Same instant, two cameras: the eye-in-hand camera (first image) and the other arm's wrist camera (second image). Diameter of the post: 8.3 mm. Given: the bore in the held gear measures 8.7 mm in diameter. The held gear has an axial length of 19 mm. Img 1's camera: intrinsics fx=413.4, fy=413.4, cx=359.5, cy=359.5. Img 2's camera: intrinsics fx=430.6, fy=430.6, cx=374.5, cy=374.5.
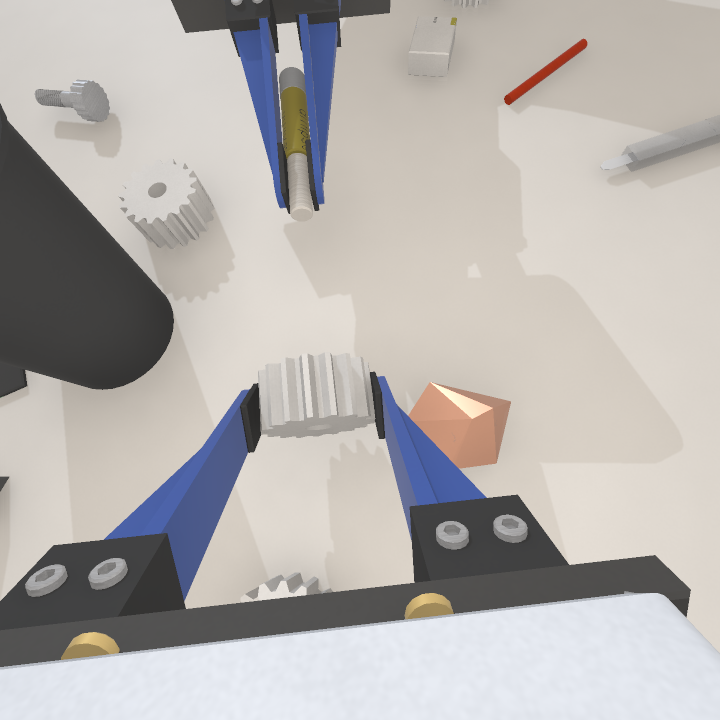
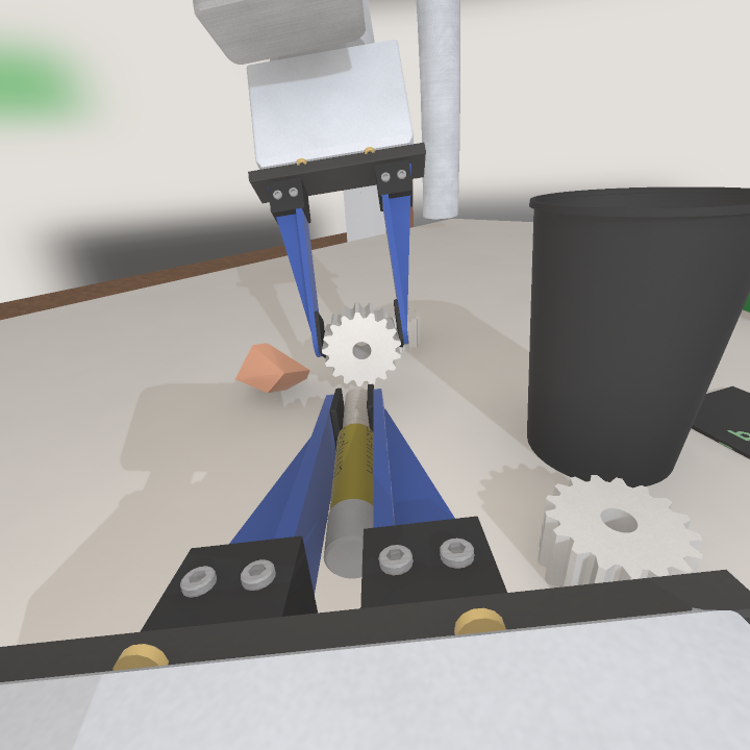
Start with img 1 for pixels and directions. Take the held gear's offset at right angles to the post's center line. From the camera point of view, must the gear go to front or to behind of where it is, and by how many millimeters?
To front, 5 mm
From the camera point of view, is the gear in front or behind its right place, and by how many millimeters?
Behind, 5 mm
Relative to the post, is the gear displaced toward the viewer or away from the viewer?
Away from the viewer
